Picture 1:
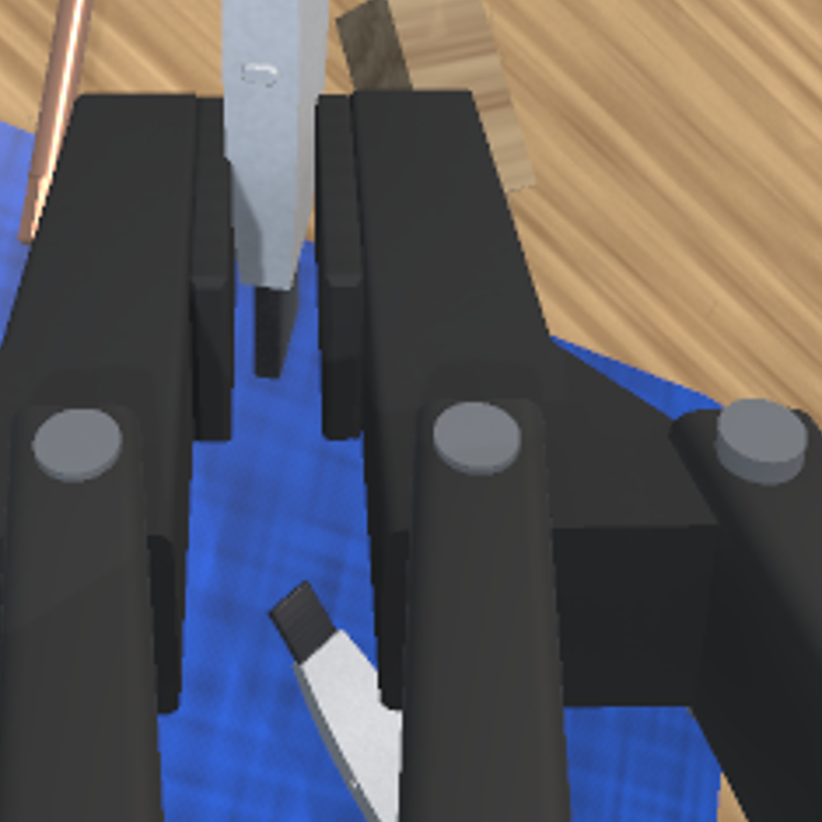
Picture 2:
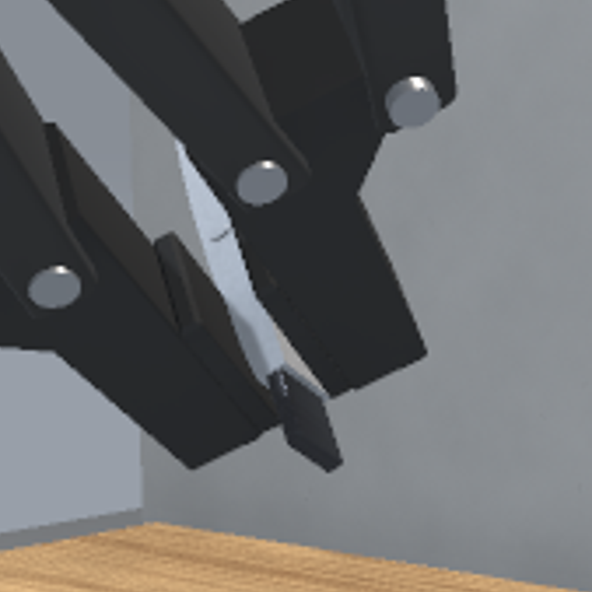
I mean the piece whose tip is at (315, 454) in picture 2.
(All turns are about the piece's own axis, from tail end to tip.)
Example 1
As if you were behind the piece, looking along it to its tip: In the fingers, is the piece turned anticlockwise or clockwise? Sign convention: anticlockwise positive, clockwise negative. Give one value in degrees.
-11
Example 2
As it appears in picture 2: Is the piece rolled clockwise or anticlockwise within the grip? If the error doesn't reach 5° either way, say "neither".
Anticlockwise
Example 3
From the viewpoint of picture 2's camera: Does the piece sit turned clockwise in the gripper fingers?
No
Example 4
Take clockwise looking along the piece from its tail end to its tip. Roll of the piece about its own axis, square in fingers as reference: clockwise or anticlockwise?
Clockwise
